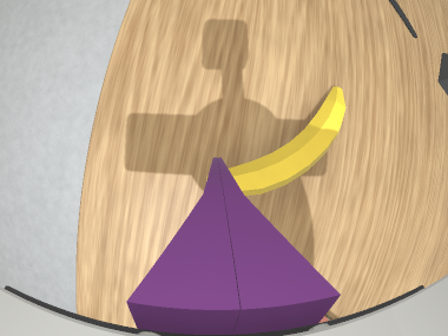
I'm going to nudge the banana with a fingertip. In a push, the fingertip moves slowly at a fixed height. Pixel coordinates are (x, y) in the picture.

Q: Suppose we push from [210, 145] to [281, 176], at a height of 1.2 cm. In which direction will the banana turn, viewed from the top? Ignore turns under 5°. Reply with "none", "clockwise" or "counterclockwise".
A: counterclockwise
